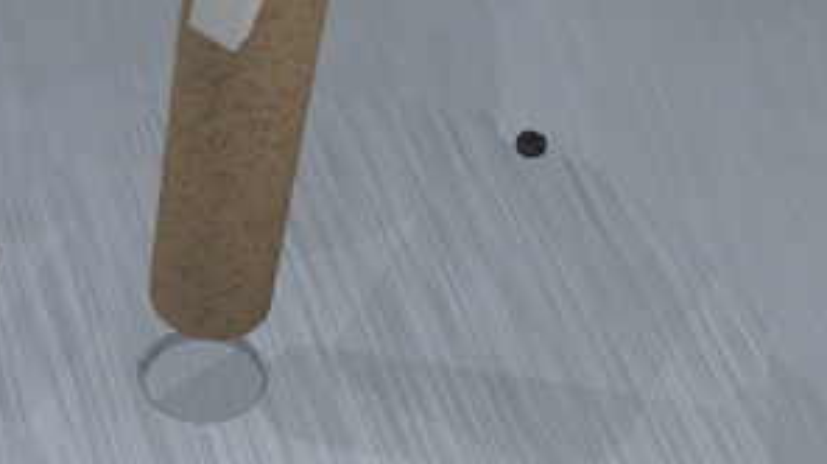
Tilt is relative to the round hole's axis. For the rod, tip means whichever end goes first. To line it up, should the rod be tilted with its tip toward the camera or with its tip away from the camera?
Tilt it 2° with its tip away from the camera.
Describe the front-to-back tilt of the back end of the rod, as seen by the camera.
Leaning away from the camera
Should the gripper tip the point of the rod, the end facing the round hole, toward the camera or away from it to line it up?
Away from it
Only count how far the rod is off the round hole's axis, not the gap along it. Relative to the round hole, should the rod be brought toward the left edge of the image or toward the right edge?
It should be brought toward the left edge.
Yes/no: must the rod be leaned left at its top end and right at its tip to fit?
yes
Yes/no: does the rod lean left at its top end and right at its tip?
no
